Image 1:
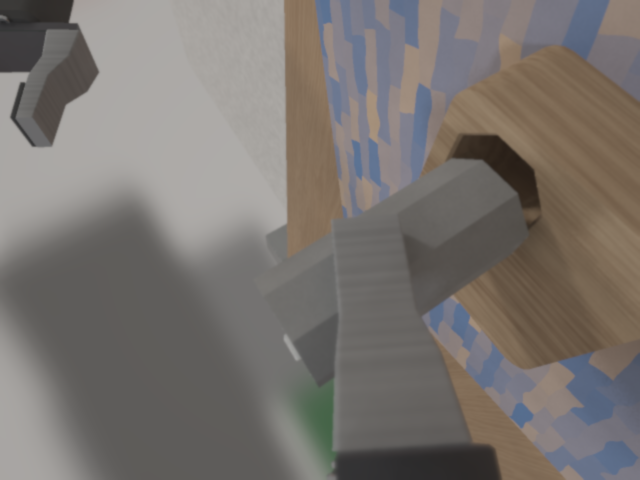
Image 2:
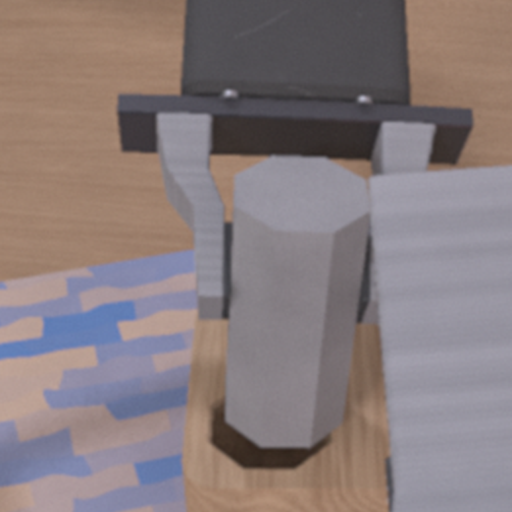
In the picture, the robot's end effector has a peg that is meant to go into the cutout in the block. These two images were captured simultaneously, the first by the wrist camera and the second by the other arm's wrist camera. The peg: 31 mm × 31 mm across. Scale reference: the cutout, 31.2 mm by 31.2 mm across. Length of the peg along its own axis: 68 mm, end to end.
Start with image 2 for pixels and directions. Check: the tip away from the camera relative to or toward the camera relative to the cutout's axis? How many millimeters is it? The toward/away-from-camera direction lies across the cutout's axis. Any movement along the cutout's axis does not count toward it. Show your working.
Image 2: tip at [283, 405], cutout at [269, 423]
Image 1: tip at [481, 206], cutout at [488, 186]
Let g be the gap along the axis, d the offset away from image 2's camera, and s the offset to the right in image 2
s ≈ 3.6 mm
In image 2 it looks 4.9 mm out along the axis: 0.71 g + 0.71 d - 0.01 s = 4.9
In image 1 it looks 3.9 mm across the axis (down is positive): 0.96 d + 0.27 s = 3.9
Solving: g = 3.9 mm, d = 3.1 mm
So: 3.1 mm away

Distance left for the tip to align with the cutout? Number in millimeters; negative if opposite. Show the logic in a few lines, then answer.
Tip at [283, 405], cutout at [269, 423]
Gap along the axis ≈ 4.0 mm
Pushed straight in, it lands at [283, 415]
Its miss has a component of 13.5 px right
Scale that way ≈ 3.71 px/mm
Offset = 13.5 / 3.71 = 3.6 mm
So: +3.6

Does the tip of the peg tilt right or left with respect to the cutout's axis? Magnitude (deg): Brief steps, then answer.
Tip at [283, 405]
50 mm back along its center line: [296, 255]
If it were straight, that would be at [284, 254]
The difference has a component of 12.1 px right
At about 4.17 px/mm, that's 12.1 / 4.17 = 2.9 mm
Its rear end leans asin(2.9 / 50) = 3° that way, so its tip points left
So: 3° left
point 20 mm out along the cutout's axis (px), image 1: [436, 218]
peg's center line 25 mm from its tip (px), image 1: [414, 249]
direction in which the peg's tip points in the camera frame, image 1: [0.84, -0.51, 0.19]
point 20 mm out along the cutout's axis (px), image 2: [269, 368]
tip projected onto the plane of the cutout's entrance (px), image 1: [491, 200]

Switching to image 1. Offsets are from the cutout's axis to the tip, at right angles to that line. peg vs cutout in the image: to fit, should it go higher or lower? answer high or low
high

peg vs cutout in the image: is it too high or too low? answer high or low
low

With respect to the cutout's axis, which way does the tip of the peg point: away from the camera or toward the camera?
toward
